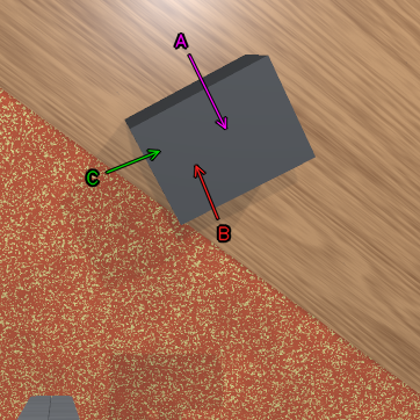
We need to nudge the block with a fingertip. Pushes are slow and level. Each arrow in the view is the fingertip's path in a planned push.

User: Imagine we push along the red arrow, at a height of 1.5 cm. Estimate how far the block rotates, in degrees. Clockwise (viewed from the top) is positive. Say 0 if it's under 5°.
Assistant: 22
